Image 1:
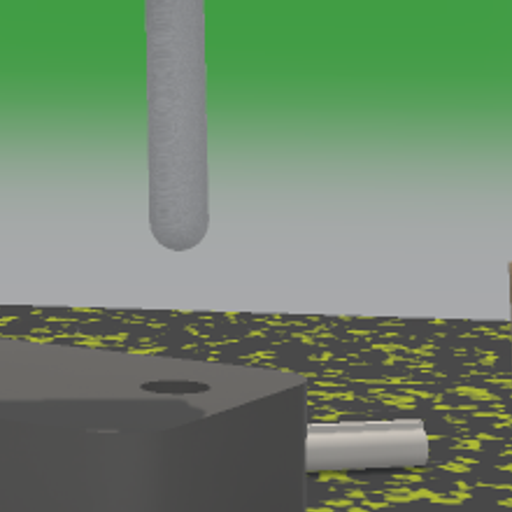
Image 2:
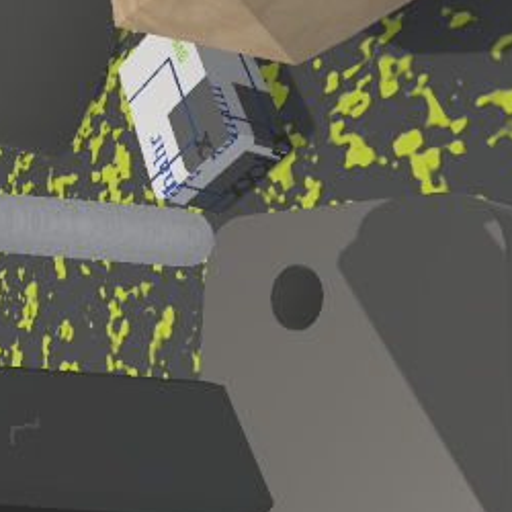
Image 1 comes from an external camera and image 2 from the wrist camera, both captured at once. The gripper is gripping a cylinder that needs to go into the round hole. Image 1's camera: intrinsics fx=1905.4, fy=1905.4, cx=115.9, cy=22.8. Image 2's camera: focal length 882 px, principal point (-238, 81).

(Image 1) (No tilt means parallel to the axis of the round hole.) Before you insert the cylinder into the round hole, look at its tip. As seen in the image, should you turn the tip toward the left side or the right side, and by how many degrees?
The left side, 2 degrees
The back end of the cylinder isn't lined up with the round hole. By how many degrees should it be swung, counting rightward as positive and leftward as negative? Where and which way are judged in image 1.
+2°
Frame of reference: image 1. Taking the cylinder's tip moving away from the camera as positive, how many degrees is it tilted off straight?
-12°
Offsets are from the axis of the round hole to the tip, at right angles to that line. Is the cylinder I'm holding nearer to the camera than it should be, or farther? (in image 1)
It's nearer than it should be.
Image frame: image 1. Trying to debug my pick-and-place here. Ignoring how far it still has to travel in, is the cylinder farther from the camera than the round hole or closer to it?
Closer
